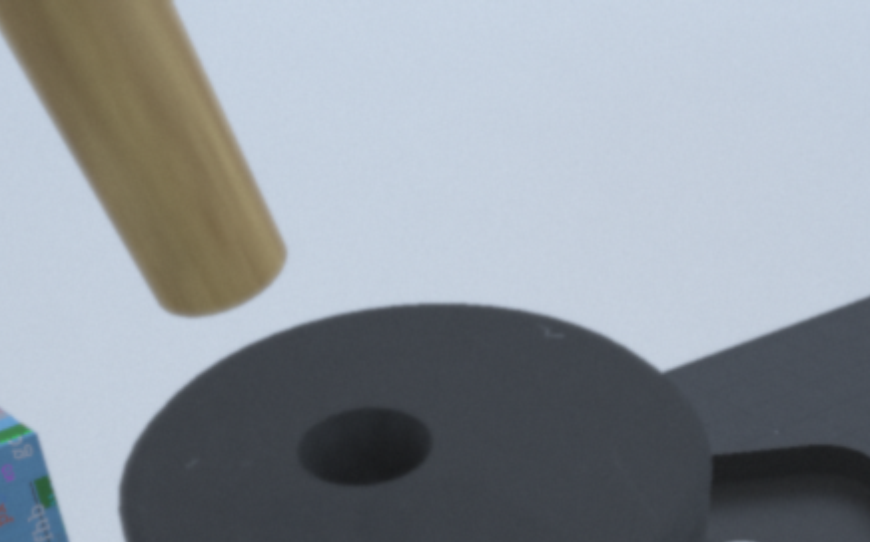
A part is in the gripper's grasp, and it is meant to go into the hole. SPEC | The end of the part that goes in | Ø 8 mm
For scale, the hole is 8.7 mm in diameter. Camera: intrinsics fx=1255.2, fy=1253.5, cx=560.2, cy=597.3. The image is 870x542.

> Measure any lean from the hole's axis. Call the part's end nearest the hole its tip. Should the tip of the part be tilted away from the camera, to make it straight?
No

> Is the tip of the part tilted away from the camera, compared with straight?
Yes

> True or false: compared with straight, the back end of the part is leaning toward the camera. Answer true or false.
true

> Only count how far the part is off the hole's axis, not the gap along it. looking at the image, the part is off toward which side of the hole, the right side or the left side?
the left side

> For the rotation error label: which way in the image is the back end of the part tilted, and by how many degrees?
Left, 13.4°
